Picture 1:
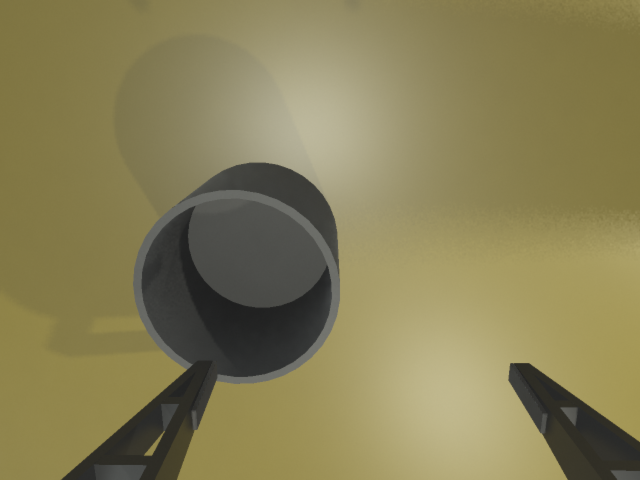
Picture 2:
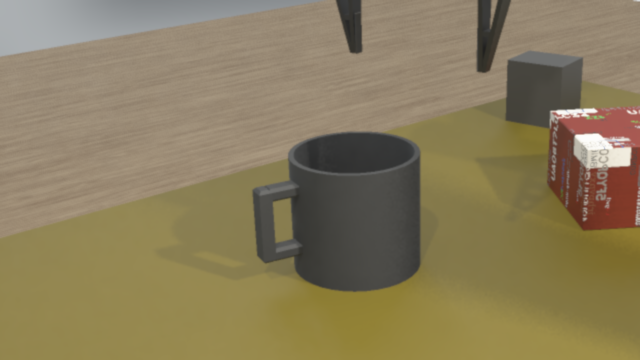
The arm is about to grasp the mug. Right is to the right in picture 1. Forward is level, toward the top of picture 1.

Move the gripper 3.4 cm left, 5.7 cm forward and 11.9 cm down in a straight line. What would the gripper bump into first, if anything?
The mug
